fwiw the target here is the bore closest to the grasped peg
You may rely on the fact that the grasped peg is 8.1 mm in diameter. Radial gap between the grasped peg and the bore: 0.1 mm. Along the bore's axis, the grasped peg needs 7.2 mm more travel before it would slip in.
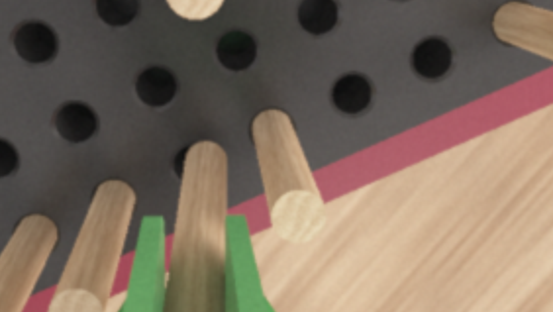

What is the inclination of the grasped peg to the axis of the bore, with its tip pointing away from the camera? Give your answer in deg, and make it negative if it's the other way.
-2
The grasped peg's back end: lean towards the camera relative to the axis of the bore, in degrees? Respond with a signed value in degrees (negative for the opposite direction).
-2
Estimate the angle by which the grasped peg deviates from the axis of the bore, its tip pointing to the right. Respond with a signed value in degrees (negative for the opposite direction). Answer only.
+1
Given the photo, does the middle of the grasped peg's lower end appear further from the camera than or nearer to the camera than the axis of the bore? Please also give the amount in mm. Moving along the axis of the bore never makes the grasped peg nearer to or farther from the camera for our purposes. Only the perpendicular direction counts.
nearer, 3 mm
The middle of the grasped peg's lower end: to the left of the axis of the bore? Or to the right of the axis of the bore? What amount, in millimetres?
right, 3 mm
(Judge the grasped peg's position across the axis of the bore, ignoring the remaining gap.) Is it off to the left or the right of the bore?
right
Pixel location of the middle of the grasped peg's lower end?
(206, 161)
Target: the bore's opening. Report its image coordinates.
(193, 165)
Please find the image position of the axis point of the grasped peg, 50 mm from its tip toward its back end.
(197, 267)
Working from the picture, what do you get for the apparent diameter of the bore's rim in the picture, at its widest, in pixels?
40 px
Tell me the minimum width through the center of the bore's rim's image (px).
38 px
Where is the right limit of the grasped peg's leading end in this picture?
(226, 162)
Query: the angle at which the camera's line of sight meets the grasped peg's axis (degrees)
18°
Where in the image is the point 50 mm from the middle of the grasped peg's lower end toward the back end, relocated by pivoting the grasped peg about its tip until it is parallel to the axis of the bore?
(205, 254)
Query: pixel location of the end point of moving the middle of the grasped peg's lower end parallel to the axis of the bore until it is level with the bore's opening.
(206, 151)
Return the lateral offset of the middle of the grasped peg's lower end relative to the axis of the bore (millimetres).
4 mm
